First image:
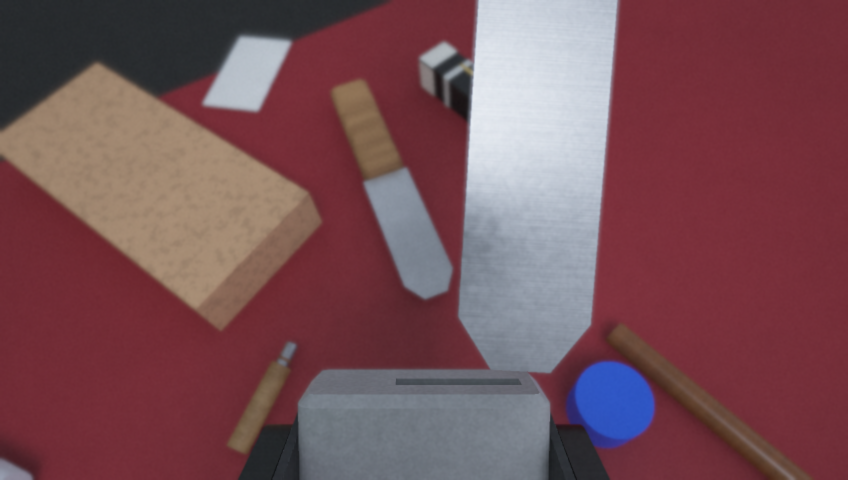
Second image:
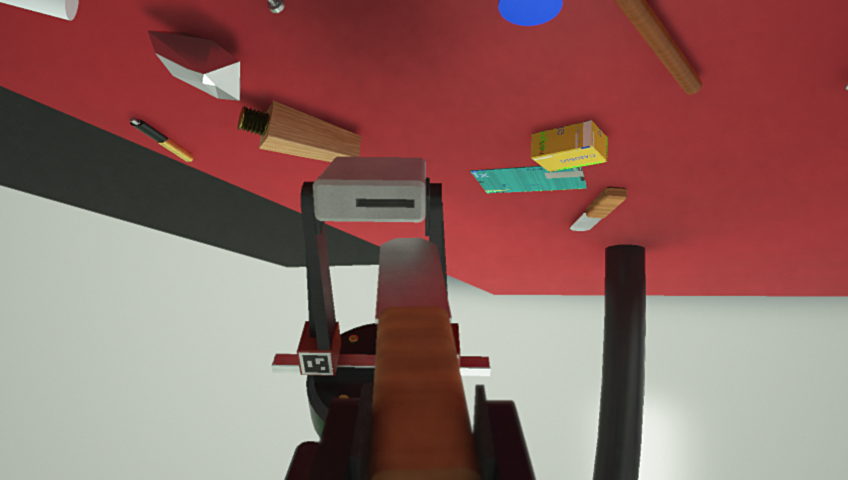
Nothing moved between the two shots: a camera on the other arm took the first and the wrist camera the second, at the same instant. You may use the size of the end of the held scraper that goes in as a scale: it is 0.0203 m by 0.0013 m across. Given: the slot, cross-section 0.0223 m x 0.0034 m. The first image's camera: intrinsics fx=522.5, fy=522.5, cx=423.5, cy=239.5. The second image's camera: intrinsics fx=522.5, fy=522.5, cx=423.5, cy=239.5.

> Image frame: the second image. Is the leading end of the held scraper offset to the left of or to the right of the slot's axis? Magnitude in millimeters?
10.8 mm right
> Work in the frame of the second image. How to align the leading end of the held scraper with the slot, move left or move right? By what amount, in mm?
10.8 mm left
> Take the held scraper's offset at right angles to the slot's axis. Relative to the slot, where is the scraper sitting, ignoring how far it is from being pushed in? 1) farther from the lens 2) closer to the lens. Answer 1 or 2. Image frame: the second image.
1
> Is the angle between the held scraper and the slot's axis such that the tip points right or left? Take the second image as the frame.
Left
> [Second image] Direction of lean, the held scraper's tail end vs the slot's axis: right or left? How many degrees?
3 degrees right
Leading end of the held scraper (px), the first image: [520, 370]
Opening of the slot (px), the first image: [457, 381]
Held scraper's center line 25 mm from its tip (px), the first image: [531, 210]
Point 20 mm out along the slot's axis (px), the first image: [458, 270]
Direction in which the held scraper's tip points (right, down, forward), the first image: [-0.06, 1.00, 0.07]
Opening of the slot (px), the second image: [385, 203]
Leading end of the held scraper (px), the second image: [408, 238]
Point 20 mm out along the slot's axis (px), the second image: [380, 219]
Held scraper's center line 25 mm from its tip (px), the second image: [409, 264]
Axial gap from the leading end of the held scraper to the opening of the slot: 5.9 mm
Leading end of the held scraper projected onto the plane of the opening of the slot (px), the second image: [408, 233]
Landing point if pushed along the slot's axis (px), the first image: [519, 407]
